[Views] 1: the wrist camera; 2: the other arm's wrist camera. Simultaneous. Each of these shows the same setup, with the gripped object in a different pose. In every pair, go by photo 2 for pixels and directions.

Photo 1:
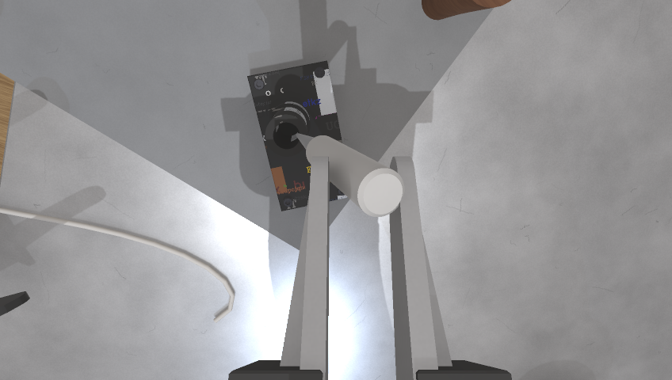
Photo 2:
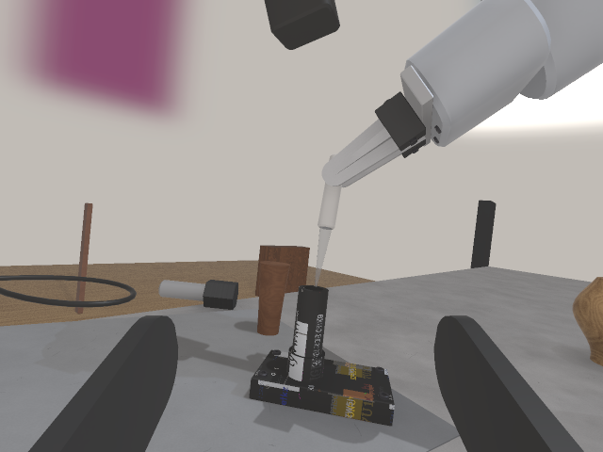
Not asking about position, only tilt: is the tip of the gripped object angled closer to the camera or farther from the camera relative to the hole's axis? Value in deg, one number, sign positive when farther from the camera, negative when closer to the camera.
-12
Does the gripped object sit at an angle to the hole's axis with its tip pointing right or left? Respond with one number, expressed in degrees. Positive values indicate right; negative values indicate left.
-4

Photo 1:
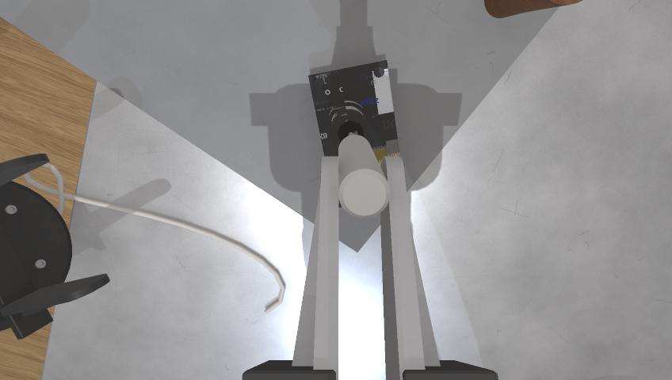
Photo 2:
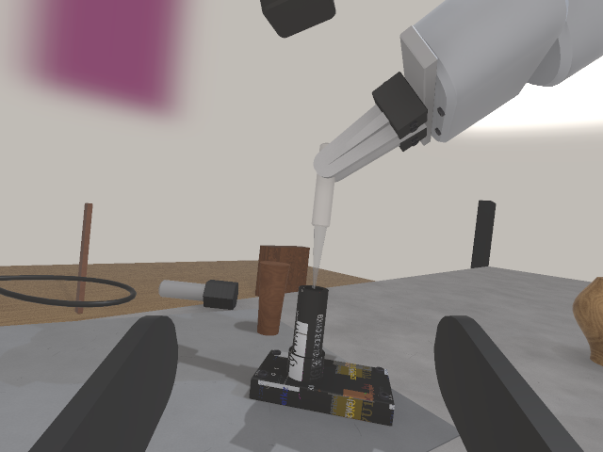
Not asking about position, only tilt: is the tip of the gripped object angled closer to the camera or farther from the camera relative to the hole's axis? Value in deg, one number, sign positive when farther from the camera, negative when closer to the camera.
0
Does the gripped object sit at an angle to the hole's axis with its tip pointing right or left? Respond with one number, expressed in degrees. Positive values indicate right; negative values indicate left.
0

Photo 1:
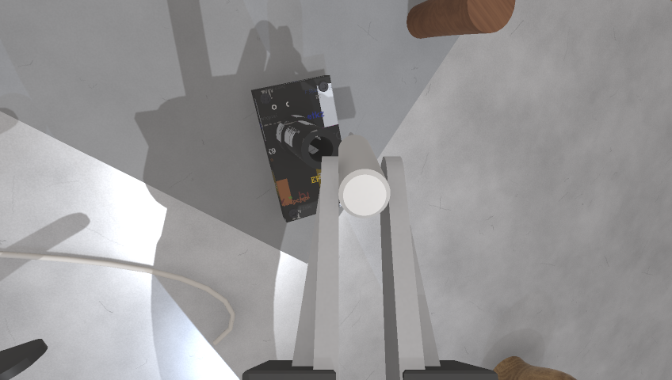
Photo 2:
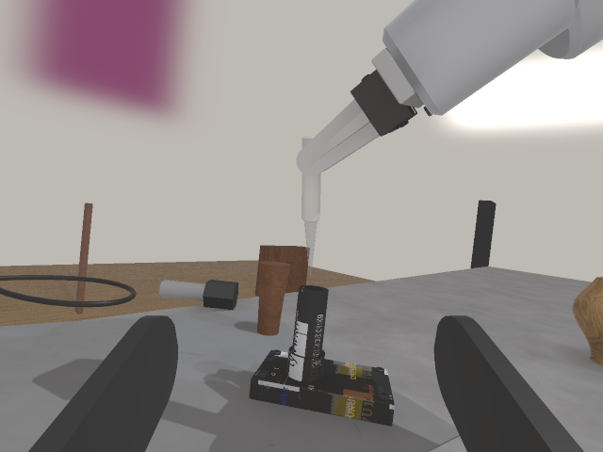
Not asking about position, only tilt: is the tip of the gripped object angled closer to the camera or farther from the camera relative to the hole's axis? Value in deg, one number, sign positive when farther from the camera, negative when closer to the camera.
18
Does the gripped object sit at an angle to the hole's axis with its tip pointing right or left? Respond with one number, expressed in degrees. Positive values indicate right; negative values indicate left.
5

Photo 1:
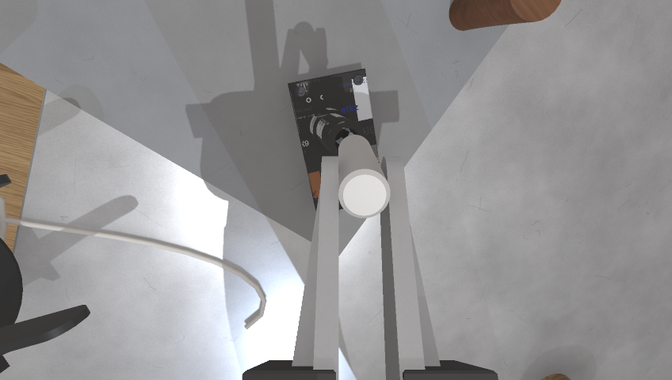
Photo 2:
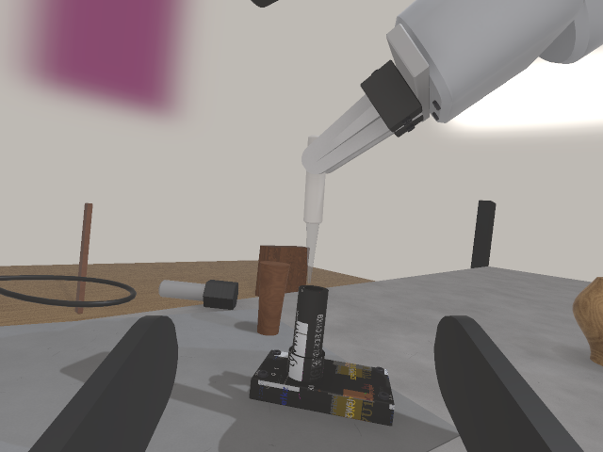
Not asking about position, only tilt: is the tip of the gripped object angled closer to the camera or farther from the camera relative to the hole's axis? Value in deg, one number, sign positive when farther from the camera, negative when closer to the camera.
10
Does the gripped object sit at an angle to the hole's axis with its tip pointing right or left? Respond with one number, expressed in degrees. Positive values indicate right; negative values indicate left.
2

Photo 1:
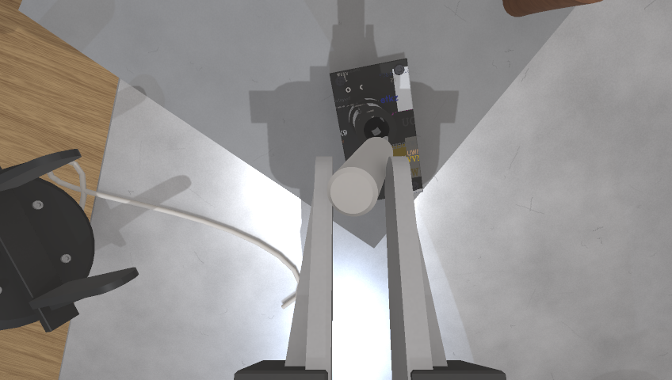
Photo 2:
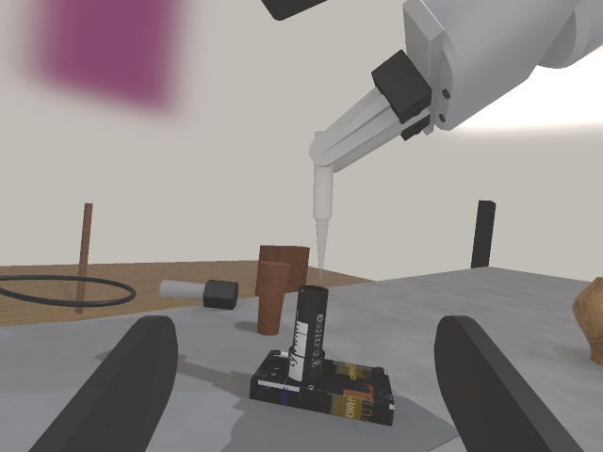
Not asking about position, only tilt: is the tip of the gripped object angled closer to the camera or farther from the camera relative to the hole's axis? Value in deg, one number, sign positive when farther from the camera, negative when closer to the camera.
11
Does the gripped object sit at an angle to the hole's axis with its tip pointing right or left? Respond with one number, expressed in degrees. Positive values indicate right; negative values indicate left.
5
